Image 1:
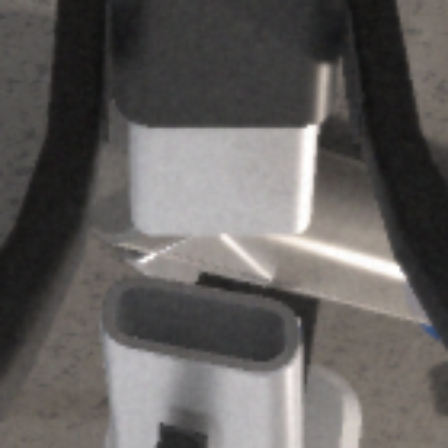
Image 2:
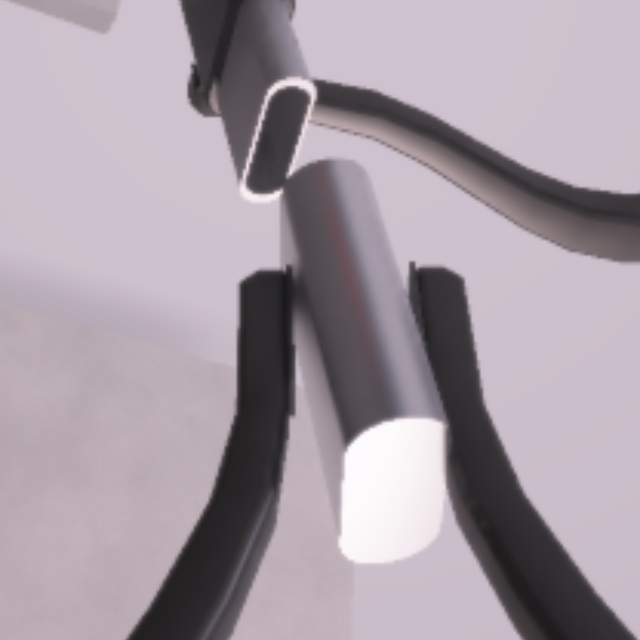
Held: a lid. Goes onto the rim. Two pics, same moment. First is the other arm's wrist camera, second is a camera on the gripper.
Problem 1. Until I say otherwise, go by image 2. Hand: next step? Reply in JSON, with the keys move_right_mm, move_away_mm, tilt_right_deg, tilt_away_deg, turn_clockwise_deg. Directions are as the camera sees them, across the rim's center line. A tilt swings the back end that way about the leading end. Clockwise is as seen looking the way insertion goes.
{"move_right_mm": -2.0, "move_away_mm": 1.3, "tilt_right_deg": 2, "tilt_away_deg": -3, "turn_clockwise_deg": 14}
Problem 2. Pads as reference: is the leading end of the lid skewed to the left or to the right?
Left
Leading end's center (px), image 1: (199, 322)
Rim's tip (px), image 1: (220, 211)
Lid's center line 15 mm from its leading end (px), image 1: (204, 401)
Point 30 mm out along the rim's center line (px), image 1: (214, 383)
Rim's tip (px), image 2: (277, 142)
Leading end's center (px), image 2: (323, 231)
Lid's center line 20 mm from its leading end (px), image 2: (364, 384)
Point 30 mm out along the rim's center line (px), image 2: (336, 334)
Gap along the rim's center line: 17.2 mm
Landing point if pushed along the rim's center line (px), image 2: (290, 129)
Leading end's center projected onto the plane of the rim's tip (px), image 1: (202, 220)
